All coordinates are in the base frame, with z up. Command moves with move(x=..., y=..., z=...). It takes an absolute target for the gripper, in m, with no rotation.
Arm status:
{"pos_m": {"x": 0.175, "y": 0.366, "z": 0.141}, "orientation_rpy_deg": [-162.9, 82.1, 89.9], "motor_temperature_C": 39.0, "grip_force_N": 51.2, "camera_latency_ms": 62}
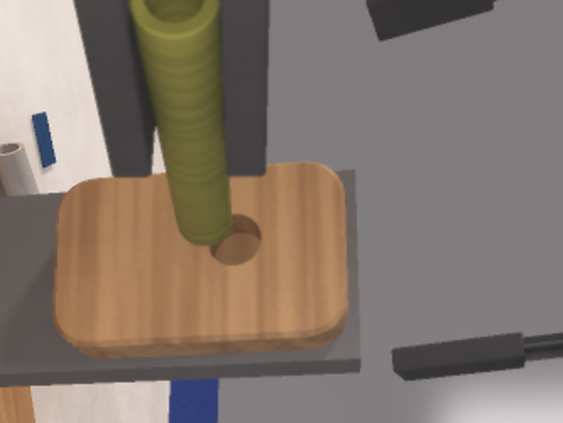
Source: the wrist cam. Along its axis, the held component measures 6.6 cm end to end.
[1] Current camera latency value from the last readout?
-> 62 ms
